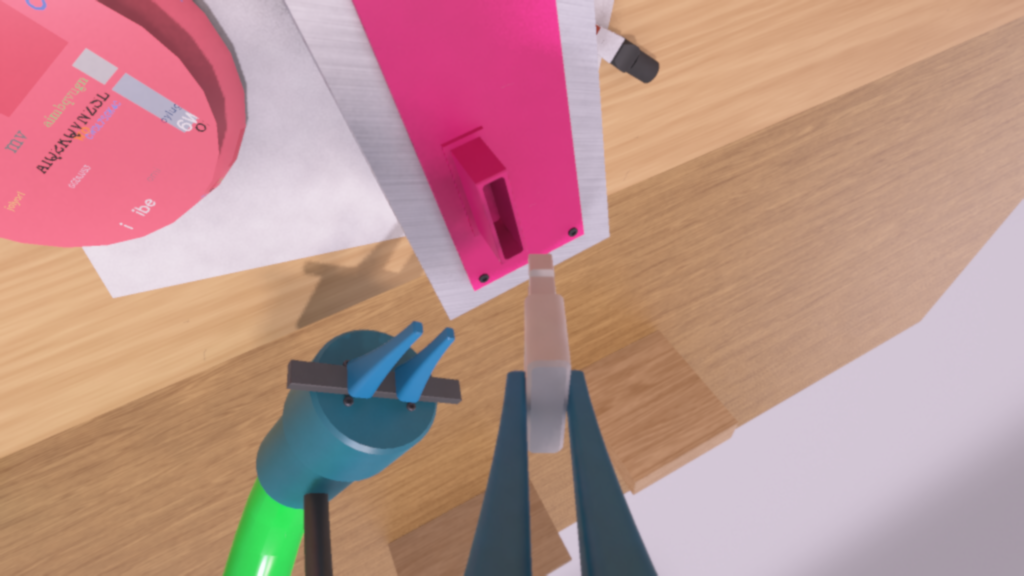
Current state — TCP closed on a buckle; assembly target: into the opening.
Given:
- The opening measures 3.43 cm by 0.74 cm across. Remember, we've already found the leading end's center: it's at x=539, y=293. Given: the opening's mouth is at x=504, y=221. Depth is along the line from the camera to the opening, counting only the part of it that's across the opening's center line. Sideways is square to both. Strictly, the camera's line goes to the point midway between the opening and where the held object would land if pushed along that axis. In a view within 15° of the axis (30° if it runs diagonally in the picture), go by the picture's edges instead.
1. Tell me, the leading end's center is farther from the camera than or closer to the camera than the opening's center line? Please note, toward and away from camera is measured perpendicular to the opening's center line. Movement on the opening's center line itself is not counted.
farther

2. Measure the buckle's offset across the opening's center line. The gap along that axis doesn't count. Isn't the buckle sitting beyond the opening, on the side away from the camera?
Yes

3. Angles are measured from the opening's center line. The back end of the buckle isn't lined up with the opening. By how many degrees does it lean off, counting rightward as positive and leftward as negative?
-21°

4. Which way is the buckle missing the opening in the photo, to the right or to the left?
It's missing it to the left.

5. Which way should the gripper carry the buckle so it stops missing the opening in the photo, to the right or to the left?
It should carry it to the right.

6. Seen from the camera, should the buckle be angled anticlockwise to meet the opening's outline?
Yes

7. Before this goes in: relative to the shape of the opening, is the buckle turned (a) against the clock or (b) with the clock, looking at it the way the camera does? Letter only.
b

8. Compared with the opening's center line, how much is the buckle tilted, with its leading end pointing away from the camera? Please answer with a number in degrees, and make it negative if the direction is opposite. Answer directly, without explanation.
16

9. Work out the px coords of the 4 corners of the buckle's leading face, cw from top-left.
x=528, y=253, x=552, y=253, x=548, y=328, x=527, y=328

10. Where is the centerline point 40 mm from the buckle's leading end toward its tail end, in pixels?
x=546, y=407

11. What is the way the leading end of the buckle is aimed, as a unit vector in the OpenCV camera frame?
[-0.01, -0.68, 0.73]

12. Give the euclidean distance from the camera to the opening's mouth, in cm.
16.8 cm

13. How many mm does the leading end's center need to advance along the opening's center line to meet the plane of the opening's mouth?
26.7 mm

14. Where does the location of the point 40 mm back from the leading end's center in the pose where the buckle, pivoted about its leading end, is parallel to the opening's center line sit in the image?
x=614, y=399

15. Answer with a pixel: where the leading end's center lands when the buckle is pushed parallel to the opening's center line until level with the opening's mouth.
x=500, y=238
